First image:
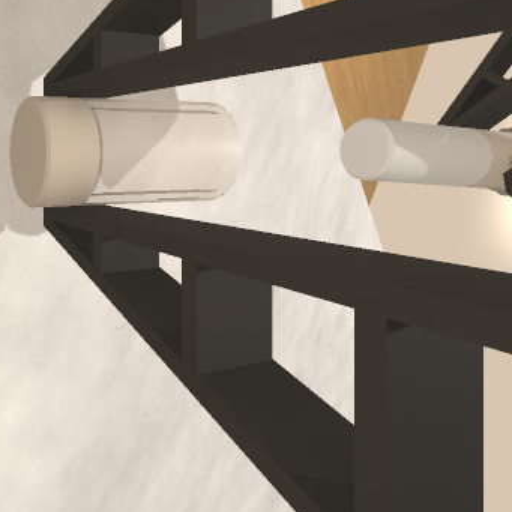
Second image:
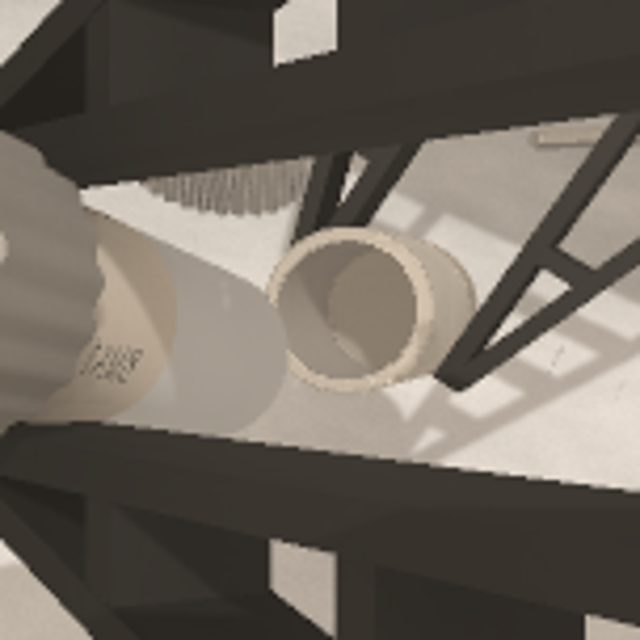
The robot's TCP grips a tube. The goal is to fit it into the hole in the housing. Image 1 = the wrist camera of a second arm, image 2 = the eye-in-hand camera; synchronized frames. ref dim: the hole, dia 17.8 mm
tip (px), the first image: [362, 148]
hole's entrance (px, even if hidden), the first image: [207, 151]
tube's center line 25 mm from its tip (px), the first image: [435, 155]
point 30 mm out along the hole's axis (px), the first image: [310, 151]
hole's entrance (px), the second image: [345, 310]
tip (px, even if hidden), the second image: [206, 355]
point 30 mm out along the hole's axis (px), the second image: [287, 311]
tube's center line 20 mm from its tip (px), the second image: [136, 335]
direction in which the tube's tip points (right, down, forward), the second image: [0.47, 0.08, 0.88]
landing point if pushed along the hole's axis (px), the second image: [328, 341]
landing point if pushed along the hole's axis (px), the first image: [194, 149]

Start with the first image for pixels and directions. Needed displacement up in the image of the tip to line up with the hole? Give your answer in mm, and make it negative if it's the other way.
-0.5

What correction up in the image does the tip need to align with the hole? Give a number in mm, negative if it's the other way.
-0.5

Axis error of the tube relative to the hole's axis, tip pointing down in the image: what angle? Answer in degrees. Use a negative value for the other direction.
-4

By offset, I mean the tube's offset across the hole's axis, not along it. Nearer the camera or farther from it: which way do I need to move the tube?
Nearer the camera.
